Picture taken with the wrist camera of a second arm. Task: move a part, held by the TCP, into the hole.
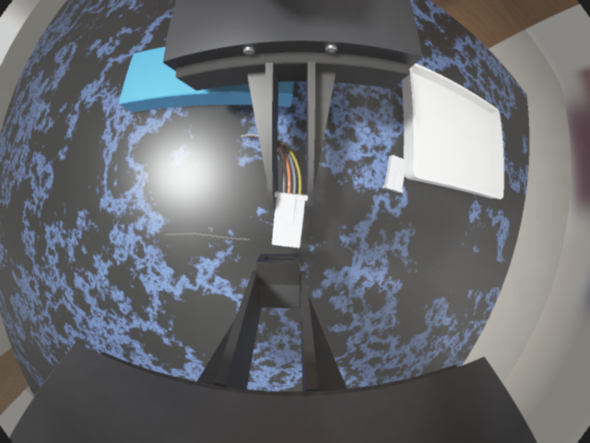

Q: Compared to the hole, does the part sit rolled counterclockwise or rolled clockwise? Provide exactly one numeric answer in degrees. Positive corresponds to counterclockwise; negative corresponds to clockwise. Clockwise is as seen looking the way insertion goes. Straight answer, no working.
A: -2

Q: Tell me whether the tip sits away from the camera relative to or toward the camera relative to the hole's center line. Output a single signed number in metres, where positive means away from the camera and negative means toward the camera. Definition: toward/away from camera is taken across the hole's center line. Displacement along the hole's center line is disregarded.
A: +0.0062

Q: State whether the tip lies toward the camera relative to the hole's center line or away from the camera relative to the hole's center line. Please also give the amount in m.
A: Away, 0.0062 m

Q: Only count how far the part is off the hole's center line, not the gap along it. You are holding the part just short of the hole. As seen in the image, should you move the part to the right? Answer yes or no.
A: No

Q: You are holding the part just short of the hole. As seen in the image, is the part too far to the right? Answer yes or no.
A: Yes

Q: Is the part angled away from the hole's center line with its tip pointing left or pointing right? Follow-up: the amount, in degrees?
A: Left, 6°

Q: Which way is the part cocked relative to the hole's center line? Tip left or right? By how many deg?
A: Left, 6°

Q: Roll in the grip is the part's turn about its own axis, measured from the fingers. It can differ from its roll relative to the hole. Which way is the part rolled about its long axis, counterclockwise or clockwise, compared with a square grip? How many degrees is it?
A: 0°

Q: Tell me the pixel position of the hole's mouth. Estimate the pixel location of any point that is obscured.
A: (279, 258)

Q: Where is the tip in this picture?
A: (286, 244)

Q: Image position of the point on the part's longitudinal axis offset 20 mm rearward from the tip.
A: (290, 203)

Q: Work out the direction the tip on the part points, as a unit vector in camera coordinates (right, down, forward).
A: [-0.11, 0.97, 0.21]

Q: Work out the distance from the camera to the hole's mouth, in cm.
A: 10.3 cm

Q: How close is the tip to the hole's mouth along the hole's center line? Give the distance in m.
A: 0.0044 m

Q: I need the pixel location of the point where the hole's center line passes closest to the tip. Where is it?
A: (278, 248)

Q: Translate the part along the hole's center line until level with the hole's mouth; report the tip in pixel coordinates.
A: (286, 253)
